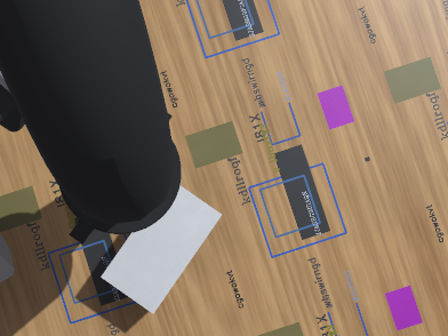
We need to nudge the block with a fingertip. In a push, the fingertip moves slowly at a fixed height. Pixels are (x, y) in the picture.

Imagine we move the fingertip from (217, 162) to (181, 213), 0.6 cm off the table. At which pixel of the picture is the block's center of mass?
(160, 244)

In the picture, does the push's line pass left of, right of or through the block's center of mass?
Through it

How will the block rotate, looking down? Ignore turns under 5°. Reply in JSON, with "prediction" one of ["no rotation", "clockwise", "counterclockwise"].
{"prediction": "no rotation"}
